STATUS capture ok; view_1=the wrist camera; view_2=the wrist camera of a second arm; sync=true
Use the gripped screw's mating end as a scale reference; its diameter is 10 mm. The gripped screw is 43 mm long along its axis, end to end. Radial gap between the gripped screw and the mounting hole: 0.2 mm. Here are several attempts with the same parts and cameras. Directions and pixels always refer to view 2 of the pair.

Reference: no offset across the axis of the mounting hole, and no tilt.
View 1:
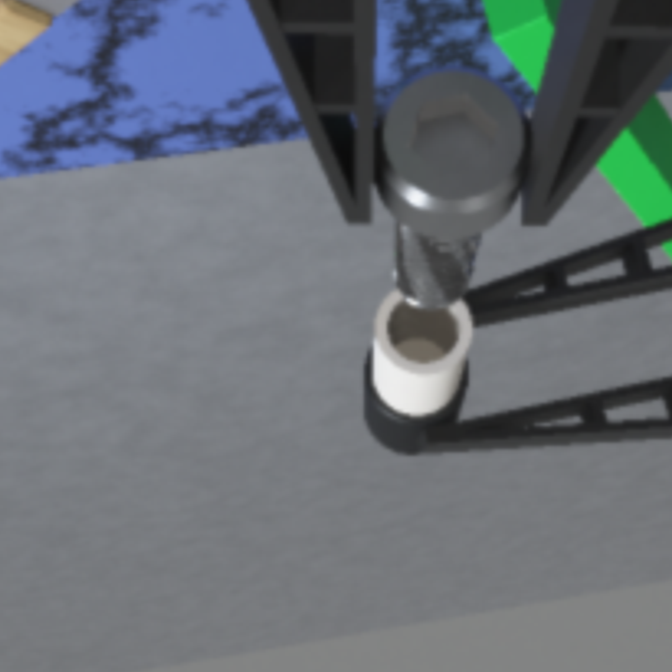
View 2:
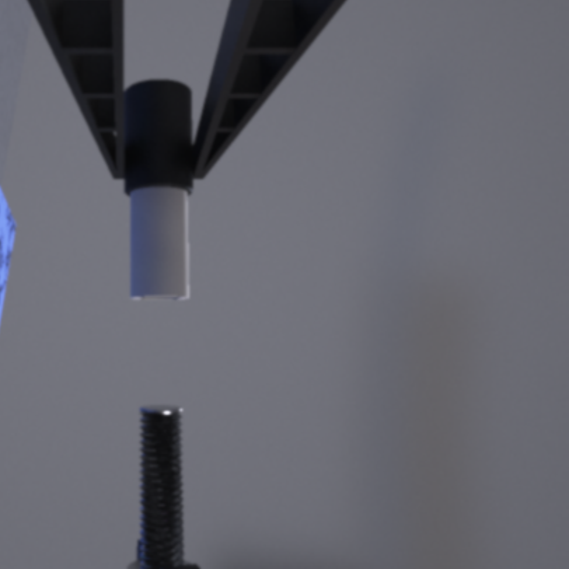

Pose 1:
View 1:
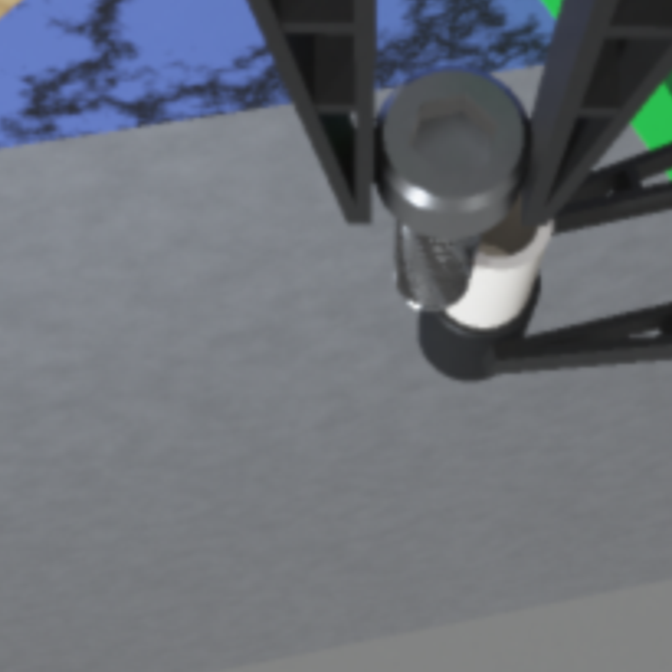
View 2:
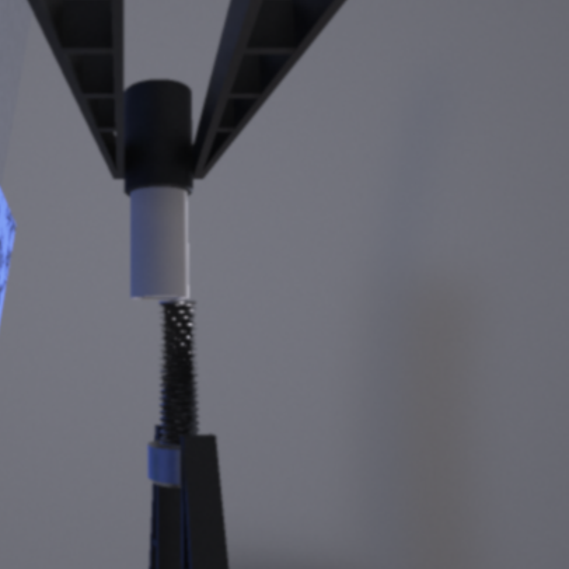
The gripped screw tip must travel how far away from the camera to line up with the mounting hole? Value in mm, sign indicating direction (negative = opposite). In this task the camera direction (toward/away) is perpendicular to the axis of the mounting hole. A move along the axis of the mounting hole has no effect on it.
-10.5
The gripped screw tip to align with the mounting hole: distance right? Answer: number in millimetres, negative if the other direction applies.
-4.3
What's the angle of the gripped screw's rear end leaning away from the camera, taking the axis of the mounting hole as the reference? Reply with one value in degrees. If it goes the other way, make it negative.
0
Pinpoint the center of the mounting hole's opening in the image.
(159, 298)
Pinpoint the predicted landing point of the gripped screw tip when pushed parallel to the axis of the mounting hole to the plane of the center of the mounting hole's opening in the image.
(177, 300)
